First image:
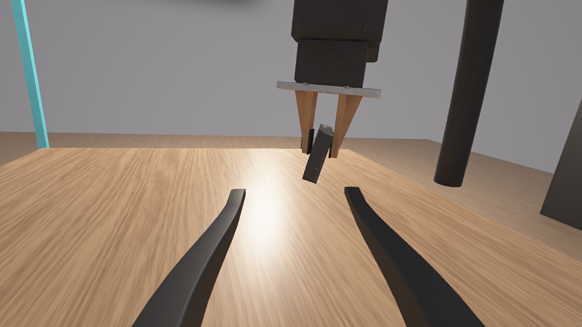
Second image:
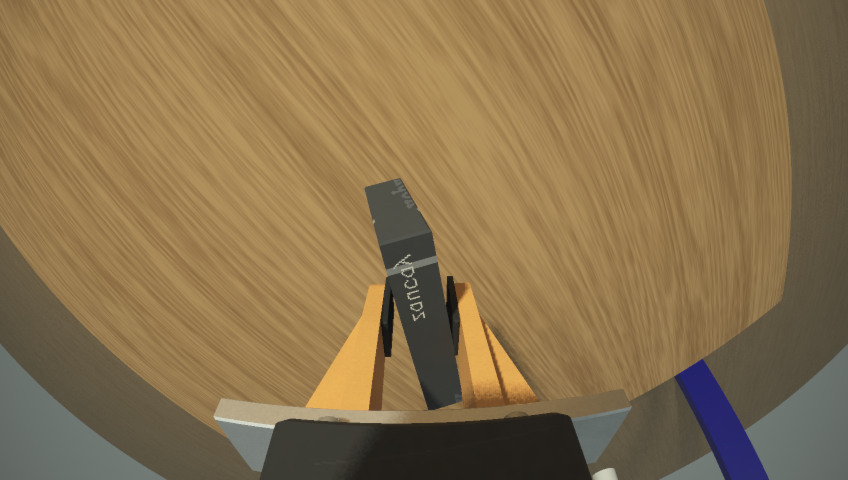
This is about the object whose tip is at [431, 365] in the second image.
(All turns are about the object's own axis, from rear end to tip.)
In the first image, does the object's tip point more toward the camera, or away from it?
Toward
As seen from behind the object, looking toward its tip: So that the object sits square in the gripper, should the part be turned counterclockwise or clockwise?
Clockwise
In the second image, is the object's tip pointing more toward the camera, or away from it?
Away
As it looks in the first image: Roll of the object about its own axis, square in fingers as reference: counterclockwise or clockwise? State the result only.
Clockwise
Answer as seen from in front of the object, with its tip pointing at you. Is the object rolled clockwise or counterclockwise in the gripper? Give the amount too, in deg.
12 degrees clockwise
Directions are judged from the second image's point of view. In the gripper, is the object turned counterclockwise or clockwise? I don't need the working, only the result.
Counterclockwise
